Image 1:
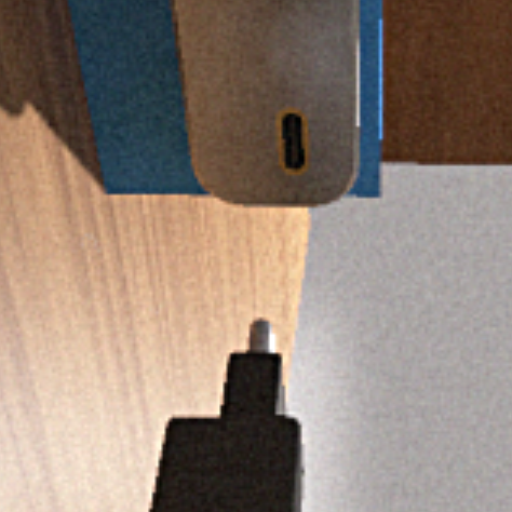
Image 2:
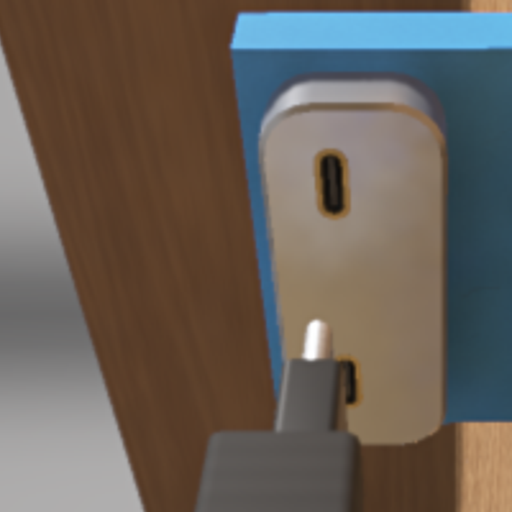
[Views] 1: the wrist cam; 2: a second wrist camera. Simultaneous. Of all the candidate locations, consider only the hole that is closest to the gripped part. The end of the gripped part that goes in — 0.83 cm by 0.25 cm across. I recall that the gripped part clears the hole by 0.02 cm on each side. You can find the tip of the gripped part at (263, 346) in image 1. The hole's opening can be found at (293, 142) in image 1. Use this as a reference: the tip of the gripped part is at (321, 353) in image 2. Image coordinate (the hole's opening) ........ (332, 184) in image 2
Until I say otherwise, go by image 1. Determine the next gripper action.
Shift the gripped part 0.43 cm toward the camera. Then push it straight in.
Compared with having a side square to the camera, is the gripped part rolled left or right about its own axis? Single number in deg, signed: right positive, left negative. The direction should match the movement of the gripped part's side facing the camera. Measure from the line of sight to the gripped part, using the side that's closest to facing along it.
-9
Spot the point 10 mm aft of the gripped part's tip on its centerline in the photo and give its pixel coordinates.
(256, 404)
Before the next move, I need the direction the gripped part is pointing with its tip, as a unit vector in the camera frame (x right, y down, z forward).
[-0.01, -0.70, 0.71]
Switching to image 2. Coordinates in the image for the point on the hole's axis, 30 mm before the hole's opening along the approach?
(319, 329)
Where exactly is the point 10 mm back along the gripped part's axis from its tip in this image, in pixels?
(314, 418)
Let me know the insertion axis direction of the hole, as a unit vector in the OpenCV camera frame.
[-0.03, -0.70, 0.71]
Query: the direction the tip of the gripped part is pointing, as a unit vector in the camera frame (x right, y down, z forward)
[-0.01, -0.70, 0.71]
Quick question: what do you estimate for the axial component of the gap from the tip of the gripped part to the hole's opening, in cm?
3.94 cm
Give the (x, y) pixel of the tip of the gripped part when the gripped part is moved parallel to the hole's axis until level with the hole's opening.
(338, 154)
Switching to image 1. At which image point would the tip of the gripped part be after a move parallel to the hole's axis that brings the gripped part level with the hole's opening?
(287, 169)
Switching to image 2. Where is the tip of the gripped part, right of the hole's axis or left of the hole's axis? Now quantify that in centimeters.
Right, 0.04 cm
